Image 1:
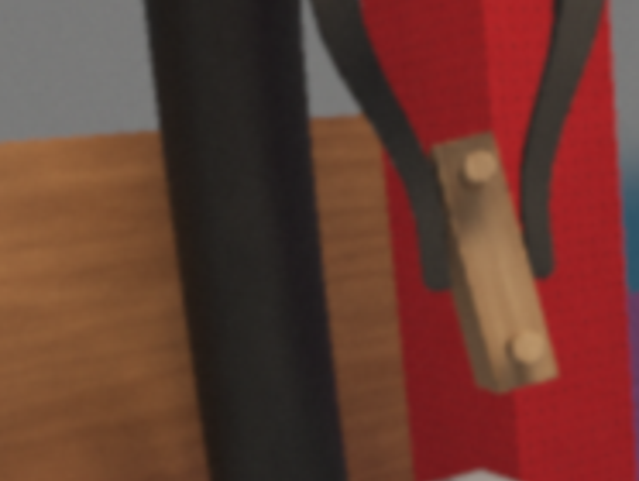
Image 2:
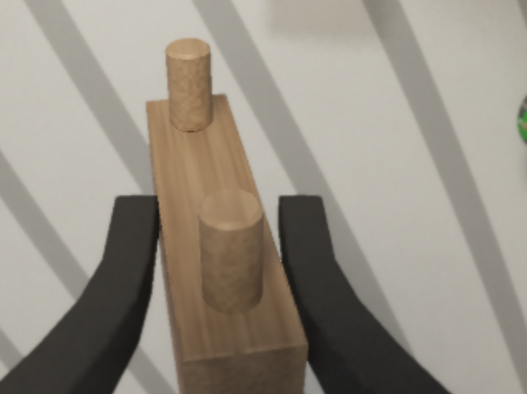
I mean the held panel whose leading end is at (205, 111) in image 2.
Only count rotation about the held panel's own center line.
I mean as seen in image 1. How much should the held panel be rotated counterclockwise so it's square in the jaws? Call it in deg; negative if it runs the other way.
-8.7
